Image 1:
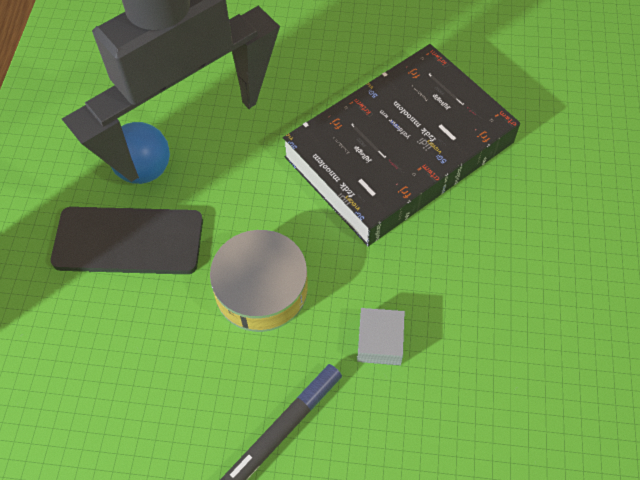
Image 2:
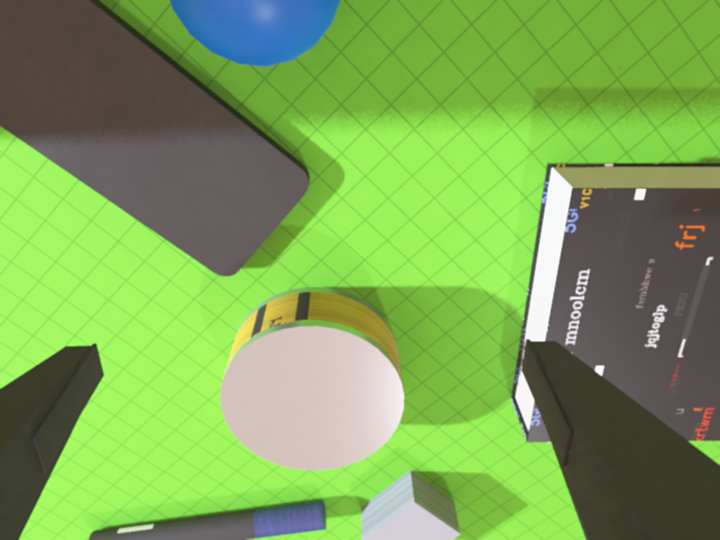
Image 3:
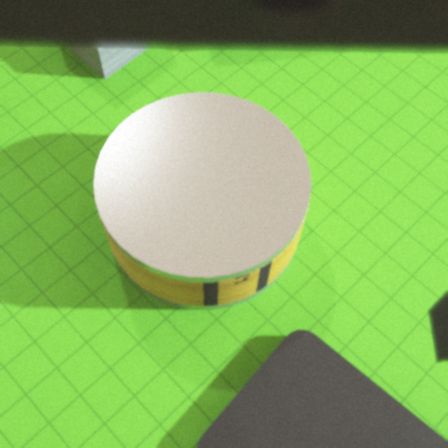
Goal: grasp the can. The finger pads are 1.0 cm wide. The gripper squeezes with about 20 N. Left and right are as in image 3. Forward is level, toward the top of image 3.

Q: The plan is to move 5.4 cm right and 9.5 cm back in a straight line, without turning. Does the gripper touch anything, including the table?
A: No.
